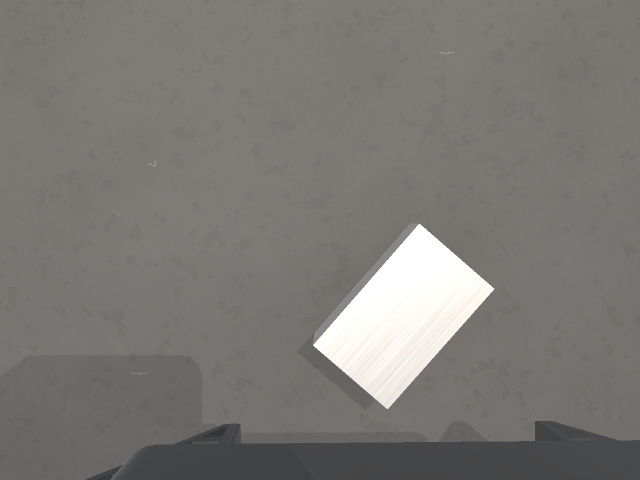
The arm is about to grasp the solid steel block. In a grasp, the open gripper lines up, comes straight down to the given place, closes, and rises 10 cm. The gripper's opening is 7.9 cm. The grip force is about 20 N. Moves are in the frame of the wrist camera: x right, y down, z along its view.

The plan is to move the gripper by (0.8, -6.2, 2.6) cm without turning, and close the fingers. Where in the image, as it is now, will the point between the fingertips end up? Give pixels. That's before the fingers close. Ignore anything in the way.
(398, 215)

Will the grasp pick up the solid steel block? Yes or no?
No
